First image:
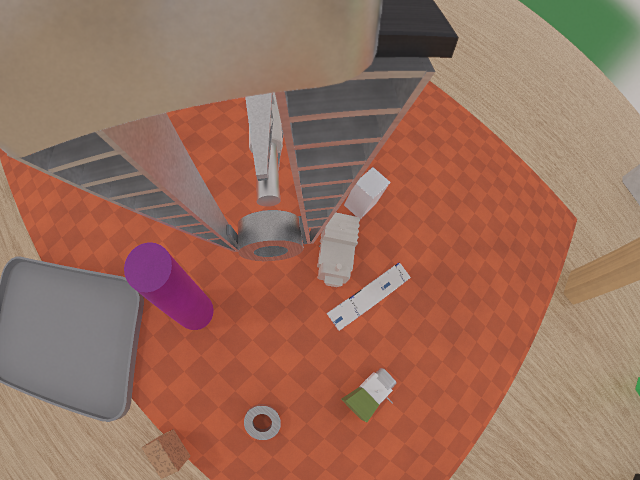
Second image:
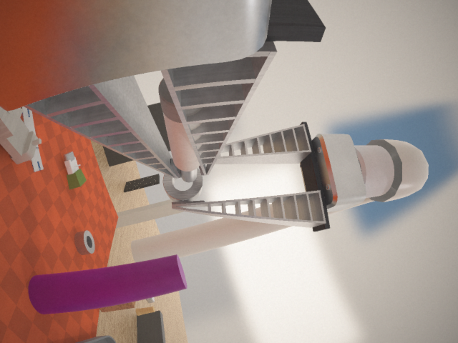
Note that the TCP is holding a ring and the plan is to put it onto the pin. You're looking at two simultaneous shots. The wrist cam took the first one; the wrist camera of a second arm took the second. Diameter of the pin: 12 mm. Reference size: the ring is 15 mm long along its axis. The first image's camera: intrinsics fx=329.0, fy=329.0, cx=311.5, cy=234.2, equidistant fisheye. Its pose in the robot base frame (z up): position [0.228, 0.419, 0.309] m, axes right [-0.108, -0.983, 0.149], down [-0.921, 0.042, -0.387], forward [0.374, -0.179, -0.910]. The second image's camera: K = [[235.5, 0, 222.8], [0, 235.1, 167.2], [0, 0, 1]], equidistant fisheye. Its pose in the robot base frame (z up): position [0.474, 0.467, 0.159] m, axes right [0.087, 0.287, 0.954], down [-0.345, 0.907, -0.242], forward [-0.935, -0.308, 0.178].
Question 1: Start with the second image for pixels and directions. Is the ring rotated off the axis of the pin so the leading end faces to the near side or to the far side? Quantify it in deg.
0 deg
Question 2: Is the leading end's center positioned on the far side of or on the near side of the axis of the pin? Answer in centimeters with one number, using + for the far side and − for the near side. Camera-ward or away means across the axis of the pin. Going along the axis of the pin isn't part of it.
-0.1
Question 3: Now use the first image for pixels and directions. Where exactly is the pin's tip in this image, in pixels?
[268, 201]
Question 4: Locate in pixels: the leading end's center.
[269, 223]
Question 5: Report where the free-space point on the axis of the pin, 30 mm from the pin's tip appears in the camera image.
[272, 259]
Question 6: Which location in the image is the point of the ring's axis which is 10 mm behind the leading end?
[270, 242]
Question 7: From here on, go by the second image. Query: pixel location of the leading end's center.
[182, 180]
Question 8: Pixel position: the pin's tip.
[189, 174]
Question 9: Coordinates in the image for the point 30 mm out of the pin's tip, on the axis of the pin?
[189, 186]
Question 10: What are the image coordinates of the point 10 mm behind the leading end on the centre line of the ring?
[183, 184]
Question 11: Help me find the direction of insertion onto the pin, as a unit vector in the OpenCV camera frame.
[0.11, -0.35, -0.93]
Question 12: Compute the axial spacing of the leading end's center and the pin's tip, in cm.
1.0 cm
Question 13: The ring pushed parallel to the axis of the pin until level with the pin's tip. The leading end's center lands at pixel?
[182, 176]
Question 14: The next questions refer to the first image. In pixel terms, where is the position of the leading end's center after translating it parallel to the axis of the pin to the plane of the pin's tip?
[268, 206]
